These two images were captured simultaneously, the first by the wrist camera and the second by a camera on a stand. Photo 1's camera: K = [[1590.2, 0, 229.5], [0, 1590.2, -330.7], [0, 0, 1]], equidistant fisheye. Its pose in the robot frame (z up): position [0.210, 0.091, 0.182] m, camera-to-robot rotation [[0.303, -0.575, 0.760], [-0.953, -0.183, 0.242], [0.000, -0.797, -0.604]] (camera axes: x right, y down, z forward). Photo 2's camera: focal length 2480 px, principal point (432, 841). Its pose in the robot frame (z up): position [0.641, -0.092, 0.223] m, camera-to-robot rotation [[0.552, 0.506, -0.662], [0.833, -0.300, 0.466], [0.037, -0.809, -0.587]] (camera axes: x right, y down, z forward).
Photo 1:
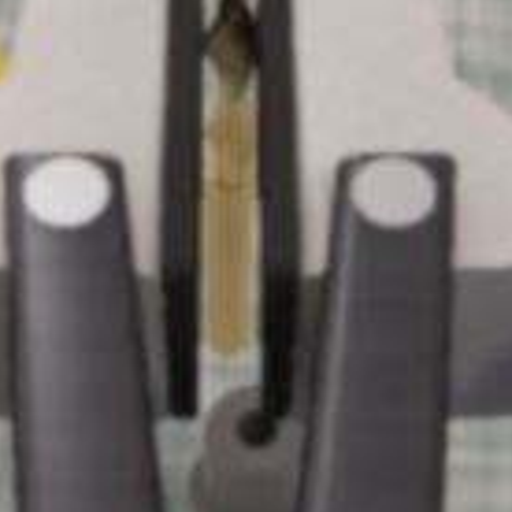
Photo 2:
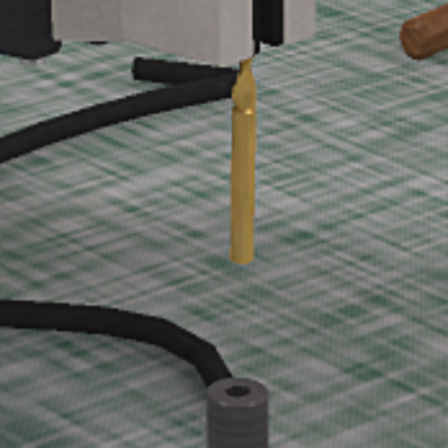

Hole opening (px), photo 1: (257, 428)
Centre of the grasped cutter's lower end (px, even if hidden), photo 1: (228, 339)
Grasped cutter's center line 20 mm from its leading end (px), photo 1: (228, 220)
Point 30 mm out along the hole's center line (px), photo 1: (262, 290)
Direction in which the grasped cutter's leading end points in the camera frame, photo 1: [0.00, 0.82, 0.57]
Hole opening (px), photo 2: (237, 390)
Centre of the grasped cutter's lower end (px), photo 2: (241, 260)
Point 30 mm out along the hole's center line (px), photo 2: (235, 232)
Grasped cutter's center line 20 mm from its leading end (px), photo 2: (243, 150)
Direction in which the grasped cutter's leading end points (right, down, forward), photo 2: [-0.06, 0.79, 0.61]
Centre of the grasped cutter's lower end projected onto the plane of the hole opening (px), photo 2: (242, 382)
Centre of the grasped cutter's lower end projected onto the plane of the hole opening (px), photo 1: (228, 441)
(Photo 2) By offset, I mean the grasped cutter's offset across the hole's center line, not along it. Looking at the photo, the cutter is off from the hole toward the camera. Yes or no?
No
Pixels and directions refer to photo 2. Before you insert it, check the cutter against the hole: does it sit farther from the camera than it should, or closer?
Farther
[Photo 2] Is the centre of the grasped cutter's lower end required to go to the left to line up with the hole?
Yes
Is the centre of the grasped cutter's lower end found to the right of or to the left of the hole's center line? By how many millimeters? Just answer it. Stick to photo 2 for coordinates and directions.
Right, 0.9 mm
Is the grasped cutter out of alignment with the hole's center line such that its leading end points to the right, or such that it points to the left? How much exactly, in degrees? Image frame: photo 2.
Left, 1 degree
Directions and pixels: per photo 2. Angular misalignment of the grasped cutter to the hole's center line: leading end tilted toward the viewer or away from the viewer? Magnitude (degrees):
Away, 2 degrees
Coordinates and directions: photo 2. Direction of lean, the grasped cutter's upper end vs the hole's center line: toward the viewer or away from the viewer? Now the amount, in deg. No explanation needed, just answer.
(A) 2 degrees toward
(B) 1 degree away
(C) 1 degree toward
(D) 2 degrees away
A
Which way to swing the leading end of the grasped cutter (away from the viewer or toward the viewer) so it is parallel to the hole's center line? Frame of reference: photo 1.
Away
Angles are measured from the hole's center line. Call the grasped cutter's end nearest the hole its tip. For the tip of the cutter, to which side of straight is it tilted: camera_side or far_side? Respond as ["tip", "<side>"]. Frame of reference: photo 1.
["tip", "camera_side"]
